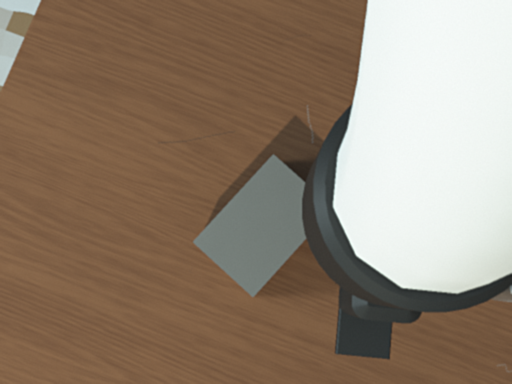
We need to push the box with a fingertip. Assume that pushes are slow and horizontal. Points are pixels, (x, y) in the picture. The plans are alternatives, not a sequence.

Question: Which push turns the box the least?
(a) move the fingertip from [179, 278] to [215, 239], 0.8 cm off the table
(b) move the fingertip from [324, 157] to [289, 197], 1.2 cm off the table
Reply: (b)

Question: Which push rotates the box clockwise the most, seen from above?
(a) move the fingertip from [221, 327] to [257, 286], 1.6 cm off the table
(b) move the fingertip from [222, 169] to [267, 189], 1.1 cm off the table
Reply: (b)

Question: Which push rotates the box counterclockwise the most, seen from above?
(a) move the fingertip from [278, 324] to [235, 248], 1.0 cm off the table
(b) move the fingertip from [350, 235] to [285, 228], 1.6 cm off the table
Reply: (b)

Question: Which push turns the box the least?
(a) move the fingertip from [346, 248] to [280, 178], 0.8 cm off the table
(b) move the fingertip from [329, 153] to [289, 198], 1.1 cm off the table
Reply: (b)

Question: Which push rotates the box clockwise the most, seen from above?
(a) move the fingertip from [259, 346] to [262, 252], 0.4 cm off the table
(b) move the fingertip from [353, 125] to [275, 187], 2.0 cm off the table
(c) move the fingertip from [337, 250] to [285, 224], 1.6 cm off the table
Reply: (a)
